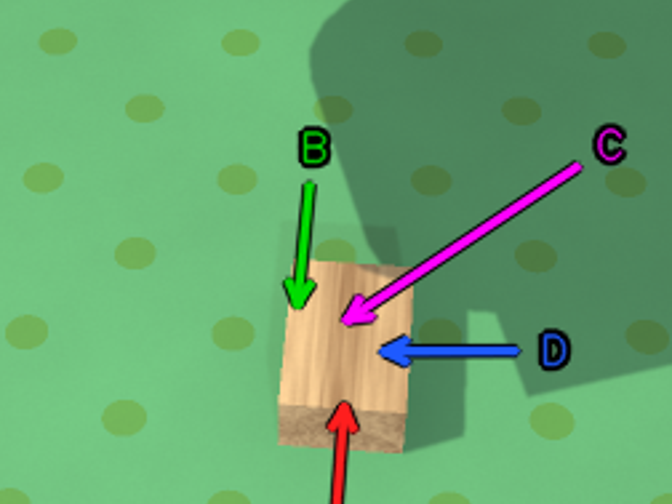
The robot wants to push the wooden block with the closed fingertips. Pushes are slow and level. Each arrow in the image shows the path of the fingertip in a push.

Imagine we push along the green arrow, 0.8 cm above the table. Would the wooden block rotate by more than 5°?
Yes
